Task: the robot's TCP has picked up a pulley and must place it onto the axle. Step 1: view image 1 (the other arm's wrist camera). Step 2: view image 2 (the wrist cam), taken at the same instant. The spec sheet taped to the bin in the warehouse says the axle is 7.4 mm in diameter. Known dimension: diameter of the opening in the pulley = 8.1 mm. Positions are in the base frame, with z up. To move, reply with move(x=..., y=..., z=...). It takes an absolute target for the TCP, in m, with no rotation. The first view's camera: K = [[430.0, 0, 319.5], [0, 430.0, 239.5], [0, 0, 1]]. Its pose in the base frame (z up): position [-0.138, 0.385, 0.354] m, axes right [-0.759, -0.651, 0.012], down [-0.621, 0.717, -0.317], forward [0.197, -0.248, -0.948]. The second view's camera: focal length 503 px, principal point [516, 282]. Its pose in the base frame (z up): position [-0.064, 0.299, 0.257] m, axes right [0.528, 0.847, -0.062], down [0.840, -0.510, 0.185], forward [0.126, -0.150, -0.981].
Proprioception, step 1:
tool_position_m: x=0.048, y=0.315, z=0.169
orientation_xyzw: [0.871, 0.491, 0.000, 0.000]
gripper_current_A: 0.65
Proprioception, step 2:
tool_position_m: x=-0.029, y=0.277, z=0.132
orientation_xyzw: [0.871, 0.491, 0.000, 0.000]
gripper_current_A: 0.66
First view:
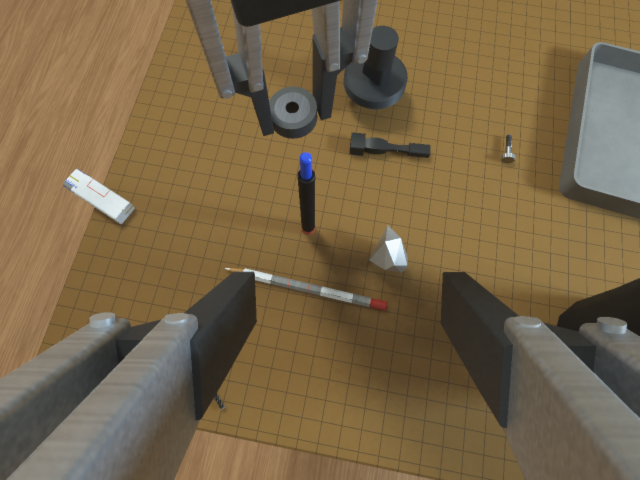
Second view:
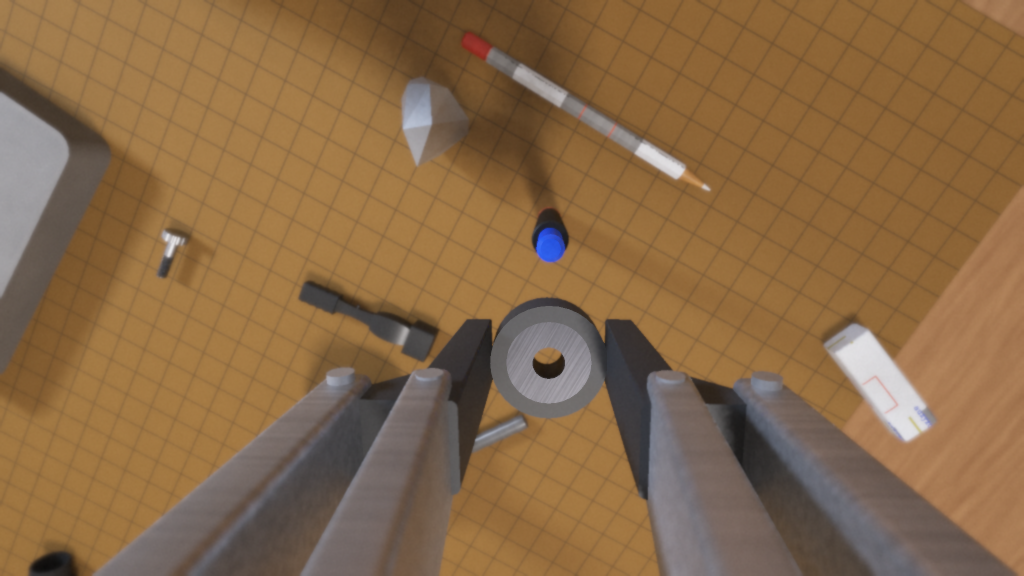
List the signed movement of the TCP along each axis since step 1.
x=-0.077, y=-0.038, z=-0.037
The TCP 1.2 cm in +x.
move(x=-0.017, y=0.277, z=0.132)
